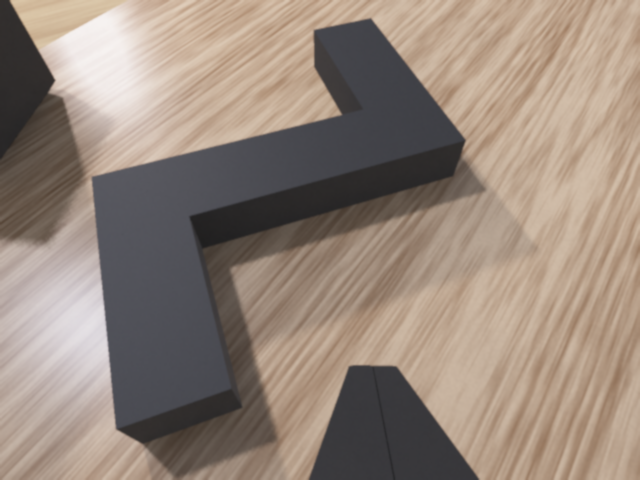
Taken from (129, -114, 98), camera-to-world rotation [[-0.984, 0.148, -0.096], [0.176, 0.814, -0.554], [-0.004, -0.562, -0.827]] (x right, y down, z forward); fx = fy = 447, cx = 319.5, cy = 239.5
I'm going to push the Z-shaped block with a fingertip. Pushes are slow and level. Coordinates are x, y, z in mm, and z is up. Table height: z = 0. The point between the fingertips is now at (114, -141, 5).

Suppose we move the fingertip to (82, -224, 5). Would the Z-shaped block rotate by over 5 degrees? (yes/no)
yes
